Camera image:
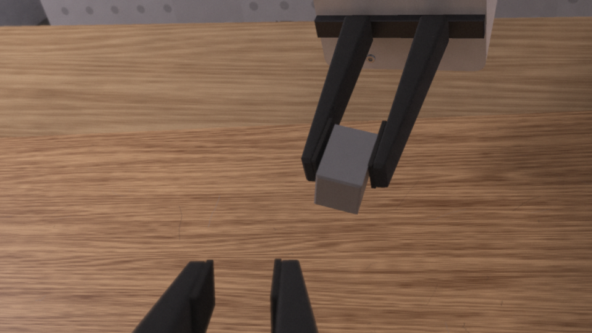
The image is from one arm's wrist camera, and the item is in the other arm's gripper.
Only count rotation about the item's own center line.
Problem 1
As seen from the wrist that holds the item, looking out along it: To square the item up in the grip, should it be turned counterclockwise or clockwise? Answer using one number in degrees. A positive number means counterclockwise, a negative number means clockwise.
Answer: -13
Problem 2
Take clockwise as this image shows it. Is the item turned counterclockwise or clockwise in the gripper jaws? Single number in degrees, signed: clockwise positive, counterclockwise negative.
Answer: 13
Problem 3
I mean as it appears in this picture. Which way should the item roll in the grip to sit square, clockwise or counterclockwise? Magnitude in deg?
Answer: counterclockwise, 13°
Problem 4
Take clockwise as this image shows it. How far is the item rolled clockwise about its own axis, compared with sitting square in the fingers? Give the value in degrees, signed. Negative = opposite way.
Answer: 13
